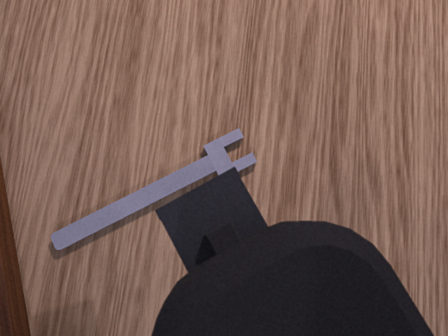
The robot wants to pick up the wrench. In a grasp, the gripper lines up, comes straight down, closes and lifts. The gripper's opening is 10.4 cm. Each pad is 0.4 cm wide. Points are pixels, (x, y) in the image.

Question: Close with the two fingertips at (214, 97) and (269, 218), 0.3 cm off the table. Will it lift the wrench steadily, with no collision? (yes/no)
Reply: yes
